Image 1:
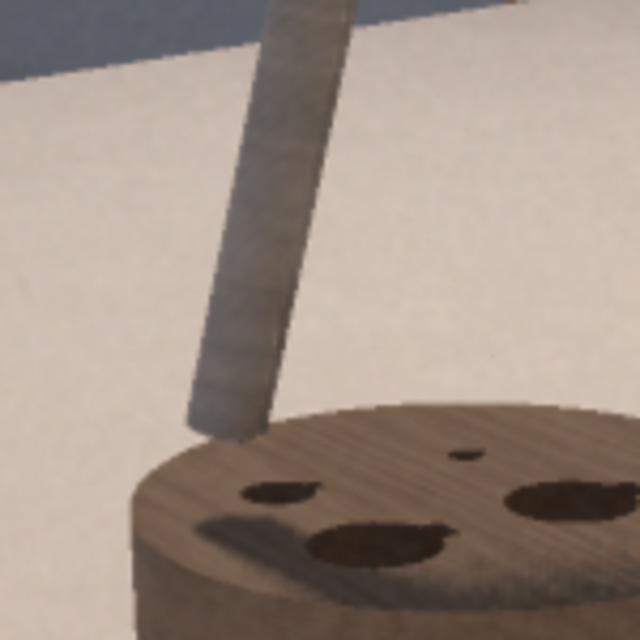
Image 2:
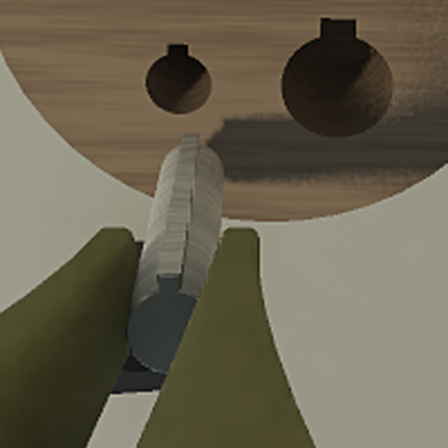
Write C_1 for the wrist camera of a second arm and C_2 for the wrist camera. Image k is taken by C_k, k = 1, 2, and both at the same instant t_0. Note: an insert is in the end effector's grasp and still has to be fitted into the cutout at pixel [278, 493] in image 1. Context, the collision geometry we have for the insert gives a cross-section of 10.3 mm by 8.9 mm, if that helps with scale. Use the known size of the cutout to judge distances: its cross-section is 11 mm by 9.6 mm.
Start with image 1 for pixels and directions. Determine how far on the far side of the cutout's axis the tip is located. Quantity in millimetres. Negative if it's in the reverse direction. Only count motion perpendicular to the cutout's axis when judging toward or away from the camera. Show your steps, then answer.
Image 1: tip at (220, 431), cutout at (278, 493)
Image 2: tip at (192, 173), cutout at (178, 84)
Let g be the gap along the axis, d the offset away from image 1's camera, and s the offset to the right in image 1
s ≈ -6.9 mm
In image 1 it looks 7.6 mm out along the axis: 0.95 g + 0.31 d = 7.6
In image 2 it looks 5.2 mm across the axis (right is positive): -0.98 d + 0.21 s = 5.2
Solving: g = 10.2 mm, d = -6.8 mm
So: -6.8
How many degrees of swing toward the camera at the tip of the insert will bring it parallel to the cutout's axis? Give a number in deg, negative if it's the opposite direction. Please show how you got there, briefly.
If it were straight, the insert would be seen about 73° from end-on
It's seen about 76° from end-on
Its tail end leans 76 - 73 = 3° away from the camera, so its tip points toward the camera
So: -3
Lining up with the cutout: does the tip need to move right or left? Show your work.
Tip at (220, 431), cutout at (278, 493)
Gap along the axis ≈ 10.3 mm
Pushed straight in, it lands at (223, 512)
Its miss has a component of 55.6 px left
Scale that way ≈ 8.1 px/mm
Offset = 55.6 / 8.1 = 6.9 mm
So: right
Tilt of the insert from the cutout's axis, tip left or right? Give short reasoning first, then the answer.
Tip at (220, 431)
50 mm back along its center line: (306, 11)
If it were straight, that would be at (204, 5)
The difference has a component of 102.0 px right
At about 8.86 px/mm, that's 102.0 / 8.86 = 11.5 mm
Its tail end leans asin(11.5 / 50) = 13° that way, so its tip points left
So: left
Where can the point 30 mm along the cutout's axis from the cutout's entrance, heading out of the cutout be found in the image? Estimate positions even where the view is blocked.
(271, 255)
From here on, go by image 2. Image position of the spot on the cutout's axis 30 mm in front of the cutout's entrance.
(152, 176)
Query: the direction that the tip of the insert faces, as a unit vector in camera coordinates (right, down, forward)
[-0.07, -0.18, 0.98]
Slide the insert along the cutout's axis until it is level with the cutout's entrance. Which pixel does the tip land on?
(199, 142)
